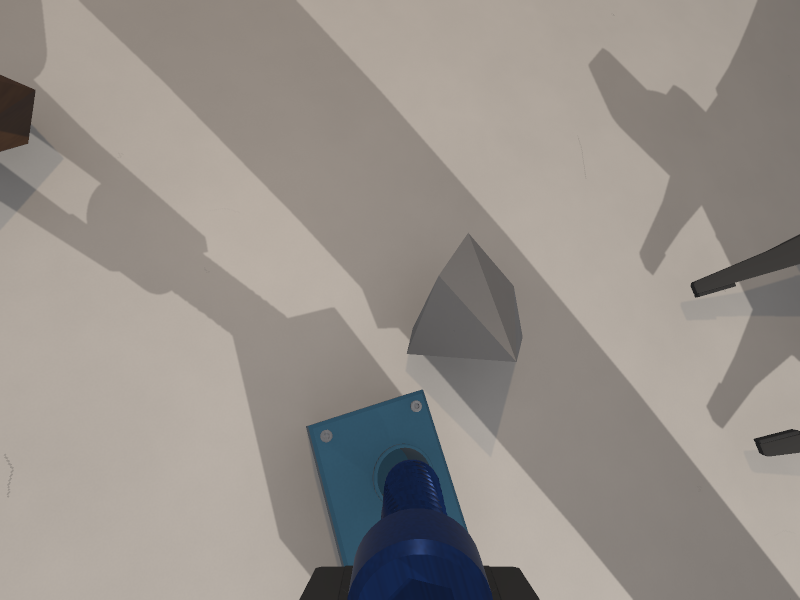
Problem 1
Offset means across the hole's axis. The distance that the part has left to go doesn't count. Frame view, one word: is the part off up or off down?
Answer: down
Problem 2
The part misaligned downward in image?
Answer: Yes
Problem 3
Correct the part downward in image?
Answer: No
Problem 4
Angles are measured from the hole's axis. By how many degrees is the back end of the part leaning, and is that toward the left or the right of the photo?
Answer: 12.4°, toward the left.
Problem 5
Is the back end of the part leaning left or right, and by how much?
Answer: Left, 12.4°
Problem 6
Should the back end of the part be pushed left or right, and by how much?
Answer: Right, 12.4°
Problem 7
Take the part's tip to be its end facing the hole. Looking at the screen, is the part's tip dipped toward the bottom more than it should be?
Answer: No
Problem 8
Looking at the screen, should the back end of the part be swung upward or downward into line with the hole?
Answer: upward
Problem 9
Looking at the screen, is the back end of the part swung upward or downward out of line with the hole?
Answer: downward
